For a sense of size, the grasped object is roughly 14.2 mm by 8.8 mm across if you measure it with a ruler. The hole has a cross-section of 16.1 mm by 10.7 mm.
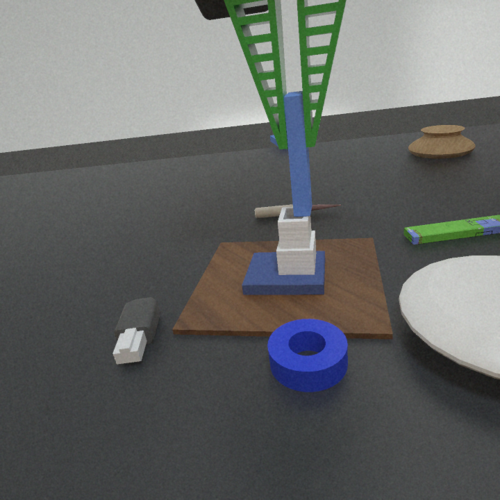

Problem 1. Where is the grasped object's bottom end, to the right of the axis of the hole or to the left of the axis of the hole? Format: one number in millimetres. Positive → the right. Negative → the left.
5.0
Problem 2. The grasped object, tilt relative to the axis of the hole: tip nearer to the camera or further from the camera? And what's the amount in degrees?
Nearer, 1°
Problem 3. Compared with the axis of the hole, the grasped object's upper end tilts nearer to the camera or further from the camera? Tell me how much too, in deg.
Further, 1°
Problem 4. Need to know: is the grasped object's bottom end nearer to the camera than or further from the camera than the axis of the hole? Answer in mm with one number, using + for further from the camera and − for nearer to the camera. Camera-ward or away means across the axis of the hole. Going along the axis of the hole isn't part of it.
-0.4
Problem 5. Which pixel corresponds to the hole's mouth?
(294, 213)
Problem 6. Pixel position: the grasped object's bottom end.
(303, 212)
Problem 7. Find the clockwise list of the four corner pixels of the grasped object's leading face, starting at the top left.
(297, 208), (310, 208), (308, 216), (295, 216)
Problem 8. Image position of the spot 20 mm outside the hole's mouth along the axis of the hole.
(291, 178)
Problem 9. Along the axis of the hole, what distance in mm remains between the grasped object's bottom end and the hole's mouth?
0.2 mm
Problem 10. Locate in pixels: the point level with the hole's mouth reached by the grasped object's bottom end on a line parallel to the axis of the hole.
(303, 212)
